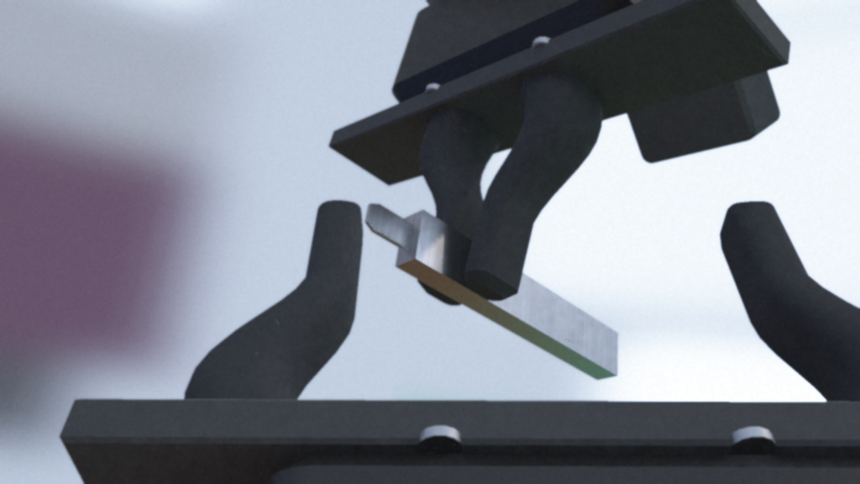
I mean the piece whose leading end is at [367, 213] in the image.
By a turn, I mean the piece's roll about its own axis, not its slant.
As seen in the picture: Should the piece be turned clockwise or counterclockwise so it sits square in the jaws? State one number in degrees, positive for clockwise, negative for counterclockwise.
10
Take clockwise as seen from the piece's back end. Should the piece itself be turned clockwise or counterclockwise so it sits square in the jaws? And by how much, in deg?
counterclockwise, 10°
